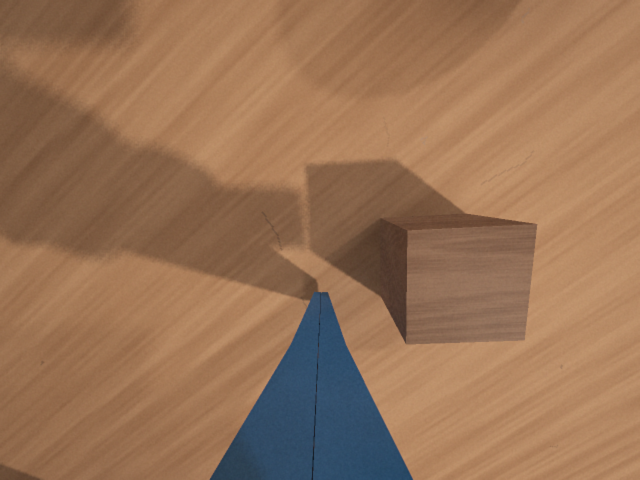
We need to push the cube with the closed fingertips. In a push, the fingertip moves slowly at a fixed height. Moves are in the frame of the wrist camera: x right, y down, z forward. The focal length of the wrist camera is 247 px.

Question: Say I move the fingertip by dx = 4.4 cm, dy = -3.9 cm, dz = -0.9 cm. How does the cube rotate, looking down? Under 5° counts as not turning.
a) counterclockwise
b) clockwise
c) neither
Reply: b
